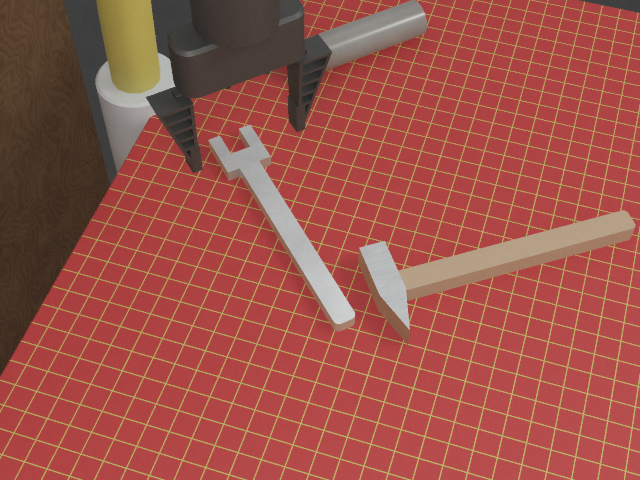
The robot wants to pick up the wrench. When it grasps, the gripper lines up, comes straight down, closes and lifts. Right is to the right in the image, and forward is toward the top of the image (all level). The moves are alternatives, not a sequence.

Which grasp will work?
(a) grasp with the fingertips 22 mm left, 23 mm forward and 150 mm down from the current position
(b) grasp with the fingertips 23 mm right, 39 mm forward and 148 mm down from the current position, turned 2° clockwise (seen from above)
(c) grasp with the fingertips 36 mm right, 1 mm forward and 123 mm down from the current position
(b)

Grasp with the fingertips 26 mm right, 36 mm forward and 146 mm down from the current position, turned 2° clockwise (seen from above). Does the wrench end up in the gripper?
Yes

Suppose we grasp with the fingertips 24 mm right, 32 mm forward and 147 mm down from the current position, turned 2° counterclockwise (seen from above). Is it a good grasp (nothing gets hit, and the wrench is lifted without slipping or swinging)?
Yes.
